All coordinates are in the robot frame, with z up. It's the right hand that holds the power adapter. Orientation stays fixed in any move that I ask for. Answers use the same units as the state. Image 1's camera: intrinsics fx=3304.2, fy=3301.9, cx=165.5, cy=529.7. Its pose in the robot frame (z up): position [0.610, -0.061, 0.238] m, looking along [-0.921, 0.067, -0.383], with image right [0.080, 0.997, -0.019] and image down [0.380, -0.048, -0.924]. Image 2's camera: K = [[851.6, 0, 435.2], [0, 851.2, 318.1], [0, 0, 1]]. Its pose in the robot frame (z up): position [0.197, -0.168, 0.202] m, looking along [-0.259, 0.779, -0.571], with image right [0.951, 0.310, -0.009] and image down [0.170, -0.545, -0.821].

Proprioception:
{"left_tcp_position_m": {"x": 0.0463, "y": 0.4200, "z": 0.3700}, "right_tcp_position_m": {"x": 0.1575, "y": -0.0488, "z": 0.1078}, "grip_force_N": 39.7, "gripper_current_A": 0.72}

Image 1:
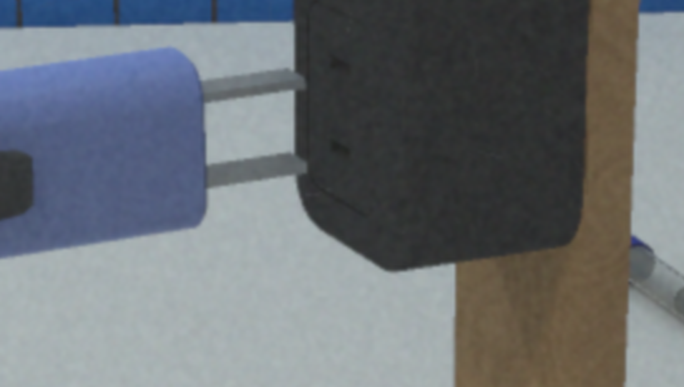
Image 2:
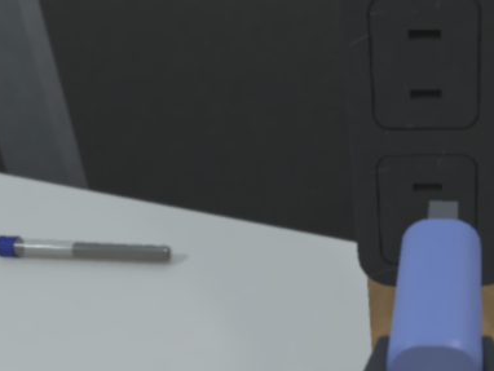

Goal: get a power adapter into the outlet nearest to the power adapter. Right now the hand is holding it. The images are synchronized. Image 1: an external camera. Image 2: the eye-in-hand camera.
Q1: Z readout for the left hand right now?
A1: 0.3700

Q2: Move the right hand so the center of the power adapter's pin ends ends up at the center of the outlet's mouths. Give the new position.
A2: {"x": 0.1514, "y": -0.0421, "z": 0.1076}

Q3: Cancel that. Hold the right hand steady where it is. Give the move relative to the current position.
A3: {"x": 0.0000, "y": 0.0000, "z": 0.0000}
